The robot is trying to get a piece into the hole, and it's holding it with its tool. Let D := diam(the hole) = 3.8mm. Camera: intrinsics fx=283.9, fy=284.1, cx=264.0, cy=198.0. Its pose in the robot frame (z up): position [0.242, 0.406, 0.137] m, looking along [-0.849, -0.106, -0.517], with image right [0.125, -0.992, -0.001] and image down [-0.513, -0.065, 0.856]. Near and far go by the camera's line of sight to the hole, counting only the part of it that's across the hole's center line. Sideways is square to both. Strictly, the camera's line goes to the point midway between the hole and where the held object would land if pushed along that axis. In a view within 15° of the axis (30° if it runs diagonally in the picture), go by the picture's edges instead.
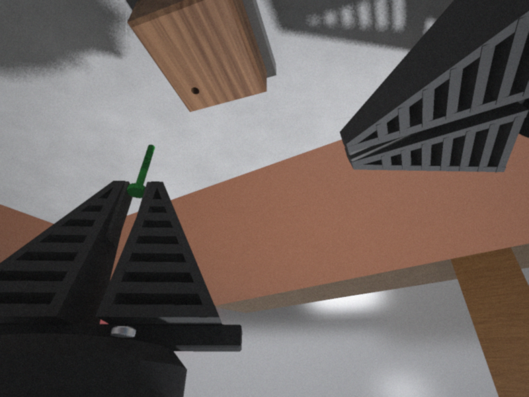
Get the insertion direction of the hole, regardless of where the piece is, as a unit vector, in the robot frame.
[0.00, 0.00, -1.00]

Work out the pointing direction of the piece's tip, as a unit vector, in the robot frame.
[-0.08, -0.01, -1.00]

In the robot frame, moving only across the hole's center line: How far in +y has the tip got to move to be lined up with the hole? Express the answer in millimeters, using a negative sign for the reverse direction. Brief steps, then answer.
Move right ≈ 12.5 mm, along [-0.29, -0.96, 0.00]
Move away from the camera ≈ -15.0 mm, along [-0.96, 0.29, 0.00]
y: 12.5 × -0.96 + -15.0 × 0.29 = -16.4 mm
Final answer: -16.4

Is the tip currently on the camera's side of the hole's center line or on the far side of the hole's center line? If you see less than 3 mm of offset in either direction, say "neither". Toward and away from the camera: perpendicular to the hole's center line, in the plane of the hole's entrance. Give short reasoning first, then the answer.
Tip at (151, 146), hole at (195, 90)
Gap along the axis ≈ 26.3 mm
Pushed straight in, it lands at (162, 105)
Its miss has a component of 24.2 px away from the camera
Scale that way ≈ 1.62 px/mm
Offset = 24.2 / 1.62 = 14.9 mm
Final answer: Far side

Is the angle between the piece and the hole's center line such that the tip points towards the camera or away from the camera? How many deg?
Away, 4°

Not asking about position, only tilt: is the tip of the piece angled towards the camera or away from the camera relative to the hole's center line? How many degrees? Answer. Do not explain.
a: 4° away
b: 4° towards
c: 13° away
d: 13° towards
a

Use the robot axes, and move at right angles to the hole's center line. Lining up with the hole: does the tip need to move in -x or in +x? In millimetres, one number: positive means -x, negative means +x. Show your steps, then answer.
Move right ≈ 12.5 mm, along [-0.29, -0.96, 0.00]
Move away from the camera ≈ -15.0 mm, along [-0.96, 0.29, 0.00]
x: 12.5 × -0.29 + -15.0 × -0.96 = 10.8 mm
Final answer: -10.8

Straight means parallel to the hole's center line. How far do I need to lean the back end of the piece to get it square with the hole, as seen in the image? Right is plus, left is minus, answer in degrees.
2°
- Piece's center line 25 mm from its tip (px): (136, 192)
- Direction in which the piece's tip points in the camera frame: [0.00, -0.81, 0.58]
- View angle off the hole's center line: 40°
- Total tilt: 4°
